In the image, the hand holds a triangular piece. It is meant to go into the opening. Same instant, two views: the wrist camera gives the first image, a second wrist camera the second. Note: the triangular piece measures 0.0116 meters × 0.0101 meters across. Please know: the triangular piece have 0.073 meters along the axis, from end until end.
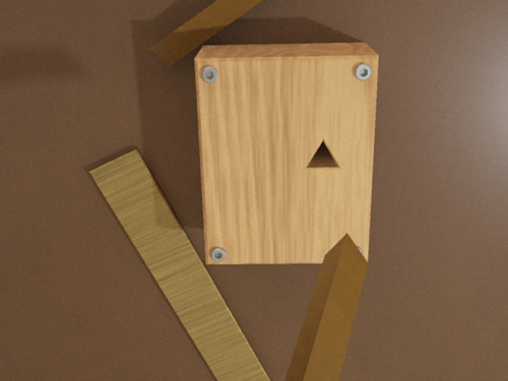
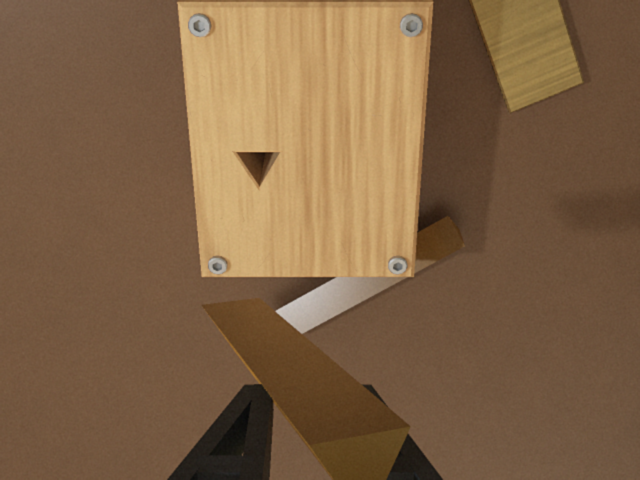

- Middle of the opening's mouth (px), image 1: (322, 159)
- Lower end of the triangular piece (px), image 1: (346, 250)
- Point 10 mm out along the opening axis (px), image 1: (325, 167)
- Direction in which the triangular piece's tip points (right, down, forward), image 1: [0.31, -0.65, 0.69]
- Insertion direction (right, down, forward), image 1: [0.02, -0.36, 0.93]
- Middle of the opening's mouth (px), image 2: (258, 164)
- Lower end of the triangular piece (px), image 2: (231, 317)
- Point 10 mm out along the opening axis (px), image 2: (256, 179)
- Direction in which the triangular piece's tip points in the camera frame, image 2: [-0.30, -0.12, 0.95]
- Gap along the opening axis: 75.3 mm
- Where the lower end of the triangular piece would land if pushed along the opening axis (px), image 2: (258, 164)
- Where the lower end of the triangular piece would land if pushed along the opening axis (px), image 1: (322, 159)

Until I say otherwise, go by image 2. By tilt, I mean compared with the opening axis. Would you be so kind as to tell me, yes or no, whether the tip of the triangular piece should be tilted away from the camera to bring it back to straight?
No

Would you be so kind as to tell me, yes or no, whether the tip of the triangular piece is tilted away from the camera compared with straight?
Yes

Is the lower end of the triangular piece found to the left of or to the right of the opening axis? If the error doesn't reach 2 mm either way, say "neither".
neither

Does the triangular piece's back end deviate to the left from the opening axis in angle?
No

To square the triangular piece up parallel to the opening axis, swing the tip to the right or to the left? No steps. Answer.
Right

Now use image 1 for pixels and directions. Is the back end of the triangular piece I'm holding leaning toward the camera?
No.

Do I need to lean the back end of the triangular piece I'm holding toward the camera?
Yes.
